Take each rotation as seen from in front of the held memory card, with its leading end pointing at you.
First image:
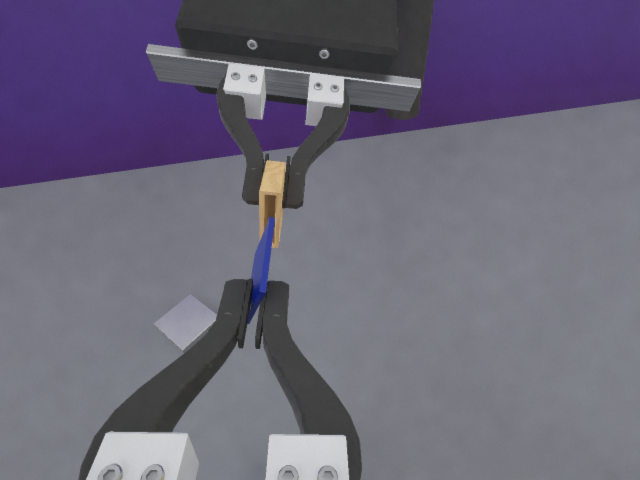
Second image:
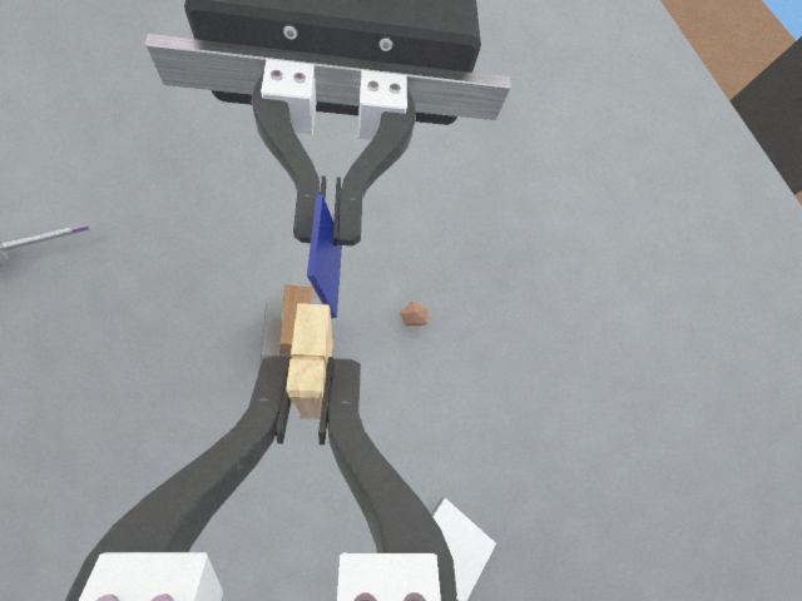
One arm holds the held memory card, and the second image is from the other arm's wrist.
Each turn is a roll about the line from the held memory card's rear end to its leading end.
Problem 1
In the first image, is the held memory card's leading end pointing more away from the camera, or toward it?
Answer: away

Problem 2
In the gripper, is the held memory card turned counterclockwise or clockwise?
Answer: counterclockwise
